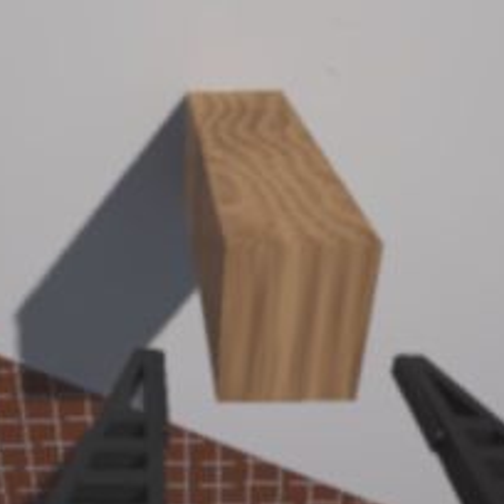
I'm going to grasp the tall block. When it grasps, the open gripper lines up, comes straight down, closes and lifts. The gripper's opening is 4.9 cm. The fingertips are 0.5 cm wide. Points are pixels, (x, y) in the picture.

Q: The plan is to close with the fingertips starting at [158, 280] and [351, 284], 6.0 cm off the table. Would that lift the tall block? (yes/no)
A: yes
